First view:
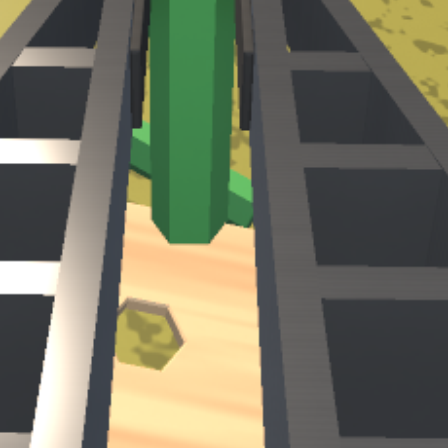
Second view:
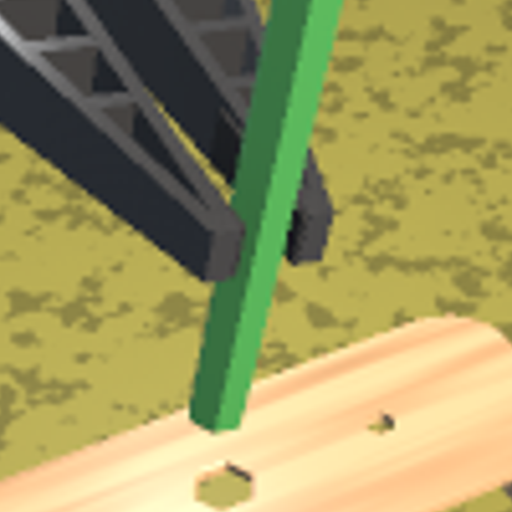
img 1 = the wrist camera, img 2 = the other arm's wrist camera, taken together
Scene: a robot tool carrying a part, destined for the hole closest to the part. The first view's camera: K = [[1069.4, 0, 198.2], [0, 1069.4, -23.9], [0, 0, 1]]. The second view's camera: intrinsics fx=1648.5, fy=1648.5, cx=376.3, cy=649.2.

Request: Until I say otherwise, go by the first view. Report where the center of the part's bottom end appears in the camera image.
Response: (189, 221)

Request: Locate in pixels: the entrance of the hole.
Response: (144, 333)

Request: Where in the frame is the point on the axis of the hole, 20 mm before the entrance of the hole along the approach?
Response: (181, 233)

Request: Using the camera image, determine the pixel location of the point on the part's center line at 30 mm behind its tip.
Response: (192, 6)

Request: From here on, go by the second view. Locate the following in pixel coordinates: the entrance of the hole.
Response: (223, 485)

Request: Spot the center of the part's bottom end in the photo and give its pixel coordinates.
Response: (215, 414)

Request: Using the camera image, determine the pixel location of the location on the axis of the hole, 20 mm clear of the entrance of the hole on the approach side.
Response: (211, 394)

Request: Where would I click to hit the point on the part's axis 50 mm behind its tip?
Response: (278, 130)

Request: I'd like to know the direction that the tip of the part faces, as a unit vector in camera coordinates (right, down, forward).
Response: [-0.23, 0.61, 0.76]

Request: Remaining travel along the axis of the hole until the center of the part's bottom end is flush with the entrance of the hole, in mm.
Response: 18.9 mm

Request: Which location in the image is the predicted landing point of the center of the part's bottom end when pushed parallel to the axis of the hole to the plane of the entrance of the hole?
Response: (226, 500)

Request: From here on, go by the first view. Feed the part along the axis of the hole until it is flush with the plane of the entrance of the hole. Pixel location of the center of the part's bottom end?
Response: (154, 314)

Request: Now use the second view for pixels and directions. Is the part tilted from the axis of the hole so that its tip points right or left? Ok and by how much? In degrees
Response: Left, 14.4°

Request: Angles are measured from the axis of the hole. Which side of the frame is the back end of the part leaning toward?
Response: Right

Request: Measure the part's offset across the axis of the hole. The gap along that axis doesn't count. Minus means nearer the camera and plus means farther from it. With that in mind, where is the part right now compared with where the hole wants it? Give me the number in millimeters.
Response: -3.2 mm

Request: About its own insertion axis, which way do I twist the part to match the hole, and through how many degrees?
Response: Clockwise, through 2.9 degrees.

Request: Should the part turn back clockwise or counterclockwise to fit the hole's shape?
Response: clockwise
